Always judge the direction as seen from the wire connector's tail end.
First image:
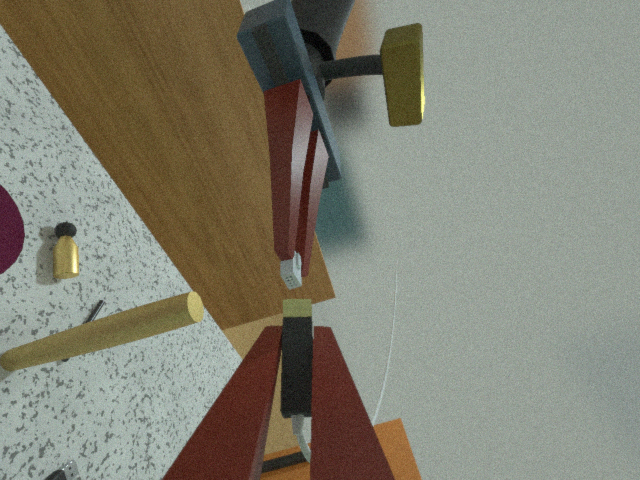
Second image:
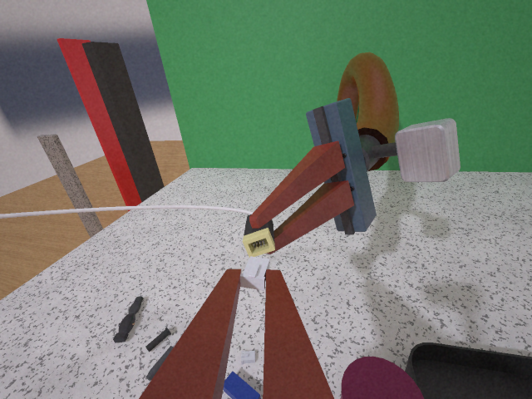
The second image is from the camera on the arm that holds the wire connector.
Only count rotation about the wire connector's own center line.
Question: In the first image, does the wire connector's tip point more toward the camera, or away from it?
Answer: toward
